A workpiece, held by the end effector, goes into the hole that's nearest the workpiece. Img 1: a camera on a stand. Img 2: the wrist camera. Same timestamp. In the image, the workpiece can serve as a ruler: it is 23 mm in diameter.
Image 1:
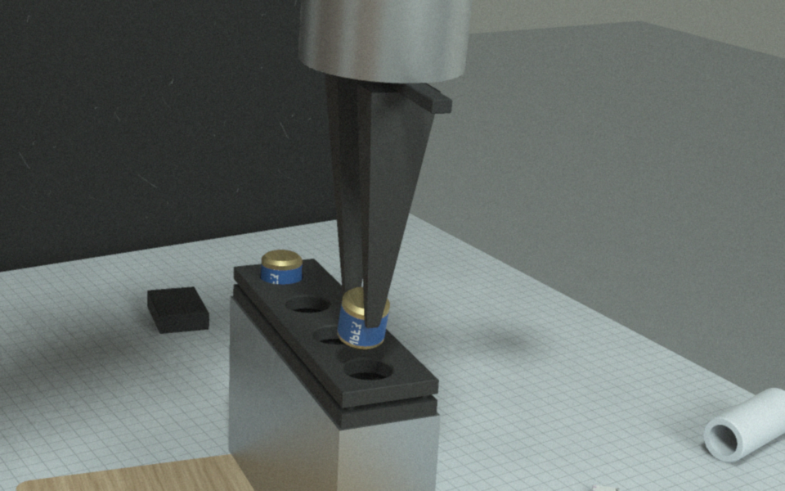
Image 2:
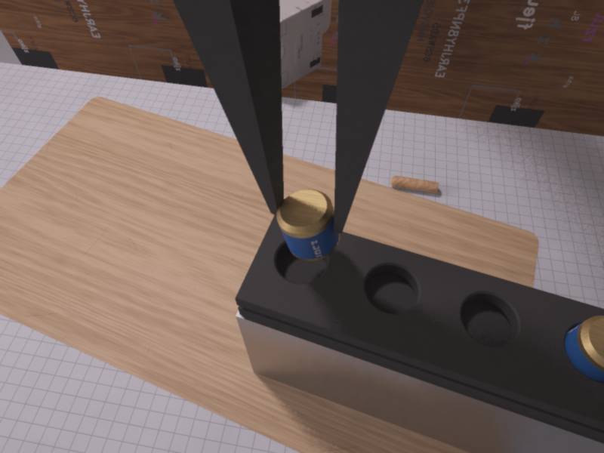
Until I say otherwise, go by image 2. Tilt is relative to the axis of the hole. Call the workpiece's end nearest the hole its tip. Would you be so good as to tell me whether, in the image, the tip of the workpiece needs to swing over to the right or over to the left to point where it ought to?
It needs to swing 13° over to the left.
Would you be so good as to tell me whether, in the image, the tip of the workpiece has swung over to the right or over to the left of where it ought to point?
It has swung 13° over to the right.
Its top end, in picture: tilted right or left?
left
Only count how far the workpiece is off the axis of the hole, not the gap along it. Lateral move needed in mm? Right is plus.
-5.7 mm
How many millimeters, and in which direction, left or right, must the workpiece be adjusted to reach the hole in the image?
5.7 mm, left
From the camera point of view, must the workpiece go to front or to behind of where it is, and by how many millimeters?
To front, 1.2 mm
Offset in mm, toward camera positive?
-1.2 mm
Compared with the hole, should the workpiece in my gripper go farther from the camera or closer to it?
It should go closer to the camera.
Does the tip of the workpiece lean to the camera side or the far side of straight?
It leans to the camera side, by 3°.
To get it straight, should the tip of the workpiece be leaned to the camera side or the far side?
Lean it 3° to the far side.
